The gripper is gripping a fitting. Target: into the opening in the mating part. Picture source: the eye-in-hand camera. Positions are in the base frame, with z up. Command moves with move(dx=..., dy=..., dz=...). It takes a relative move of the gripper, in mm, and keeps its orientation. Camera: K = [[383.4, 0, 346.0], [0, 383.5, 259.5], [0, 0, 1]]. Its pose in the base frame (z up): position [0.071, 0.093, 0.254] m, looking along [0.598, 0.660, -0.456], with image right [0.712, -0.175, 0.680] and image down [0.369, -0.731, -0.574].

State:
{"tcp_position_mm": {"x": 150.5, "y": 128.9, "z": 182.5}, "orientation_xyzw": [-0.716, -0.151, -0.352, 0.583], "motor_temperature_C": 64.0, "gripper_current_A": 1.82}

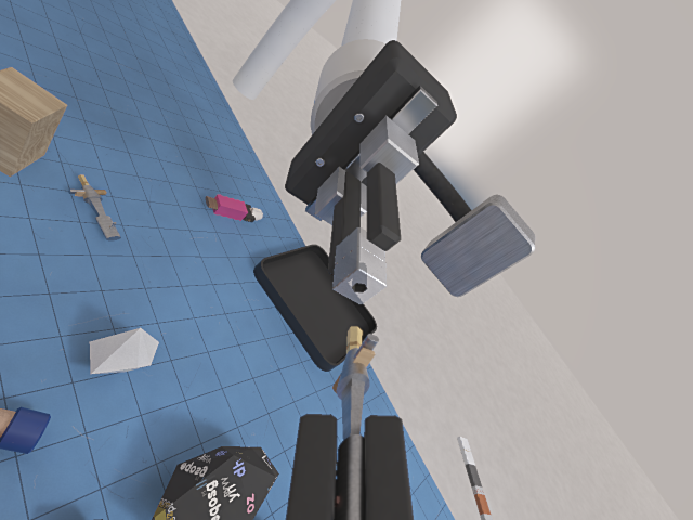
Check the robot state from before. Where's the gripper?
{"x": 150.5, "y": 128.9, "z": 182.5}
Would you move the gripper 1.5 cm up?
move(dx=0.0, dy=0.0, dz=15.0)
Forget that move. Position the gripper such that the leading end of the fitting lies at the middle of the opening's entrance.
move(dx=3.5, dy=18.0, dz=4.1)
